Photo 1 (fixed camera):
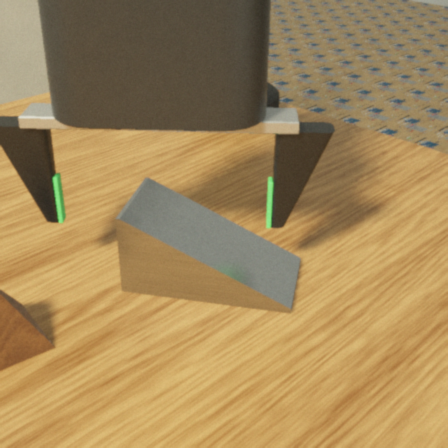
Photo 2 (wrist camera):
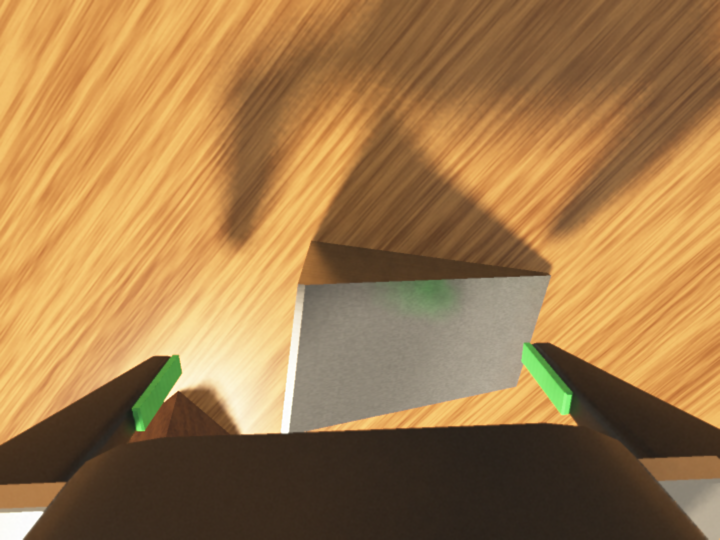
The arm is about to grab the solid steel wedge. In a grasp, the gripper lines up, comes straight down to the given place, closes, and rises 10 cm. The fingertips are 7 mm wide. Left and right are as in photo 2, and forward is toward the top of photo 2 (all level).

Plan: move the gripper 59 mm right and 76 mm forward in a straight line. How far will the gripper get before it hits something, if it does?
All the way
